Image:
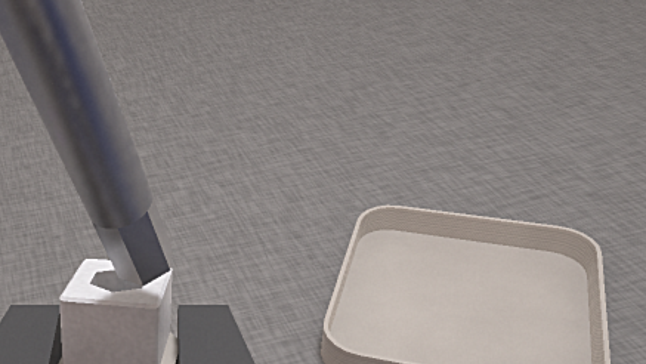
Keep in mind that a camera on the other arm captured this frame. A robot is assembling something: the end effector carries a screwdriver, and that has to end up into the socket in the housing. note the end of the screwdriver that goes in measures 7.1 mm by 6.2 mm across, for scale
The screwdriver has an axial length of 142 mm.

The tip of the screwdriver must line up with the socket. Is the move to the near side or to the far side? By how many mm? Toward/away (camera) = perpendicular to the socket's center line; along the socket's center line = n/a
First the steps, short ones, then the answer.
Tip at (146, 264), socket at (118, 279)
Gap along the axis ≈ 4.3 mm
Pushed straight in, it lands at (145, 298)
Its miss has a component of 18.1 px to the near side
Scale that way ≈ 3.36 px/mm
Offset = 18.1 / 3.36 = 5.4 mm
Answer: 5.4 mm to the far side

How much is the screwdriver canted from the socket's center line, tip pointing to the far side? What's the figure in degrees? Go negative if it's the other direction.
+26

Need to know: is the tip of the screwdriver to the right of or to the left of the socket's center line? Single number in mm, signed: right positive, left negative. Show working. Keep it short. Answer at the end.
Tip at (146, 264), socket at (118, 279)
Gap along the axis ≈ 4.3 mm
Pushed straight in, it lands at (145, 298)
Its miss has a component of 27.3 px right
Scale that way ≈ 8.16 px/mm
Offset = 27.3 / 8.16 = 3.3 mm
Answer: +3.3

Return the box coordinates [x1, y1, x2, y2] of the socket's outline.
[90, 268, 146, 291]

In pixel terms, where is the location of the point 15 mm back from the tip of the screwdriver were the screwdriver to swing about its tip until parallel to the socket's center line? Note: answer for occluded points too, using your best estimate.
(148, 132)
